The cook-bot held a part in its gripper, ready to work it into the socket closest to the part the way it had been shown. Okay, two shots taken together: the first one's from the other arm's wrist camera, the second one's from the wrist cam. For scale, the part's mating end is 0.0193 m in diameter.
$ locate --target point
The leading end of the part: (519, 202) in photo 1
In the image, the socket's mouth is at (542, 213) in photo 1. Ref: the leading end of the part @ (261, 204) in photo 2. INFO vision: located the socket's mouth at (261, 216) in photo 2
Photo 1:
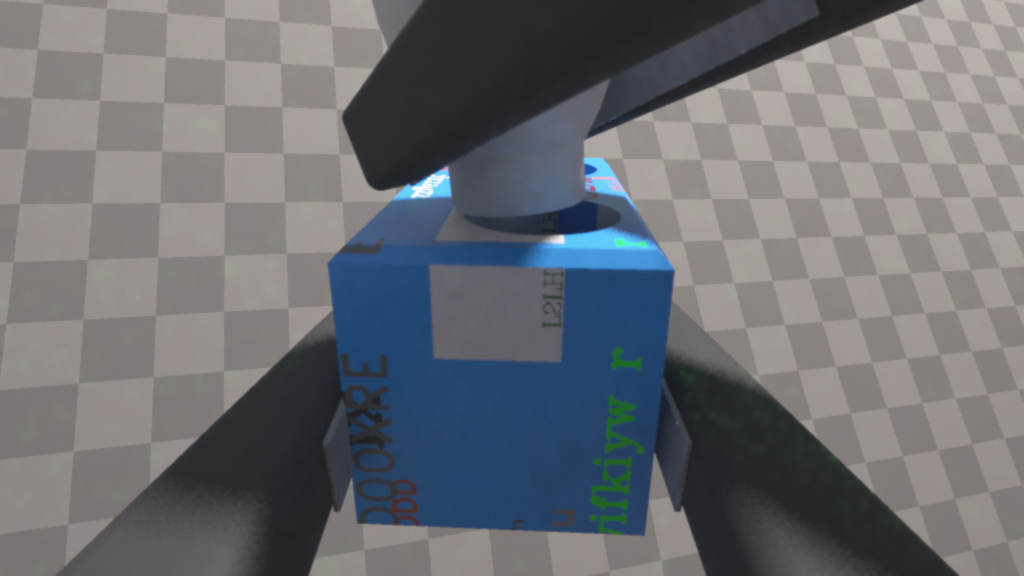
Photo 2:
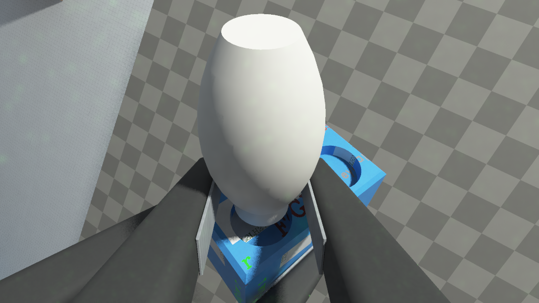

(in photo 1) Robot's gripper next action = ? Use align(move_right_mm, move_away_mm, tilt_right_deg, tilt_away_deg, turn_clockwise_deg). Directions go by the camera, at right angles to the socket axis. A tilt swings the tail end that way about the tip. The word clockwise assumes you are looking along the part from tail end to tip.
align(3.4, -2.7, 5, -2, 0)
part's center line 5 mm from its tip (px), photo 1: (516, 167)
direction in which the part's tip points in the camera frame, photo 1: [0.09, 0.94, 0.33]
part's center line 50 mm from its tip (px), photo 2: (261, 85)
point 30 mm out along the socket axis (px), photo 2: (265, 165)
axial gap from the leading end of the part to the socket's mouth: 1 mm
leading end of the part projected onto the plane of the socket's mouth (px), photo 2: (261, 205)
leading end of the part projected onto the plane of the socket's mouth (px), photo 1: (519, 209)
